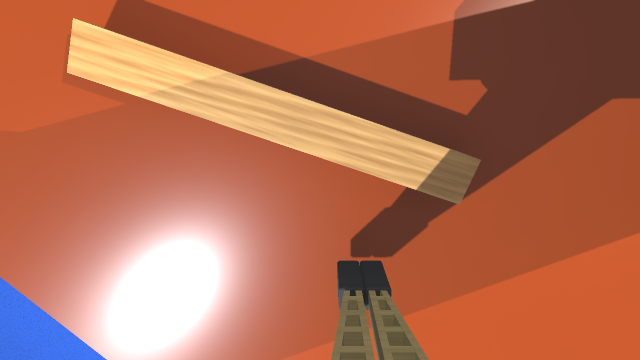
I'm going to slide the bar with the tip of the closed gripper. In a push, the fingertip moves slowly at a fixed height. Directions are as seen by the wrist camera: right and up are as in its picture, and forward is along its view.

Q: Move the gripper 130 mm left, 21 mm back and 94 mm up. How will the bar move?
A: It slides along with almost no turn.

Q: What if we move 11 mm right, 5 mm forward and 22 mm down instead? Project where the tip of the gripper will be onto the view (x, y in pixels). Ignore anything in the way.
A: (381, 312)
